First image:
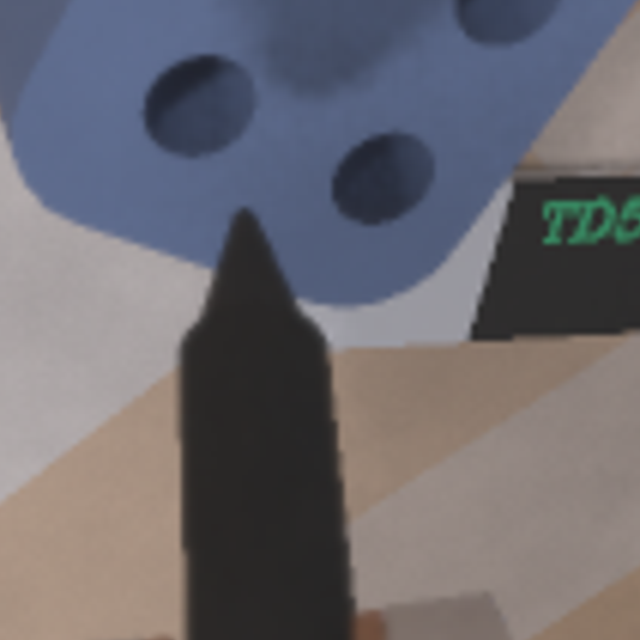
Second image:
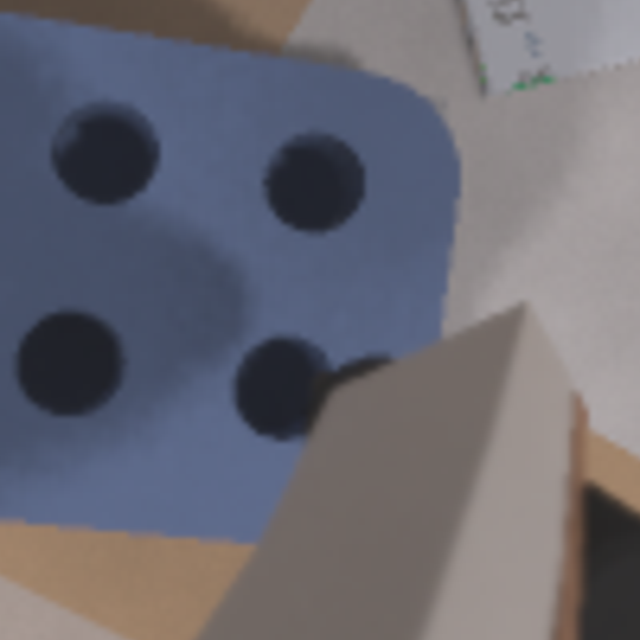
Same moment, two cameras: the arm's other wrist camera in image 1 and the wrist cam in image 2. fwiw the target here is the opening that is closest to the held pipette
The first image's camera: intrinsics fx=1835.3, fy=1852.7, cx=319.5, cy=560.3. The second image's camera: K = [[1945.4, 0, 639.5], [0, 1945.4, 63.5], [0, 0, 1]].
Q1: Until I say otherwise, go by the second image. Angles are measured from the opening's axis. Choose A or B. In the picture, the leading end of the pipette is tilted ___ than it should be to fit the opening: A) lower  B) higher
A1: B

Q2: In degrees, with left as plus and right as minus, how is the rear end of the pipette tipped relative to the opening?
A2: -8°

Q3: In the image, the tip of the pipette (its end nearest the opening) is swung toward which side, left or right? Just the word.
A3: left

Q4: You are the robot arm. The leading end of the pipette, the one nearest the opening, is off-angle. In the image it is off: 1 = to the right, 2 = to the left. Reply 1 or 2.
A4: 2

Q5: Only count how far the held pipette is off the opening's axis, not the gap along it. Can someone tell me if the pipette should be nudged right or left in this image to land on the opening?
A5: It should be nudged left.
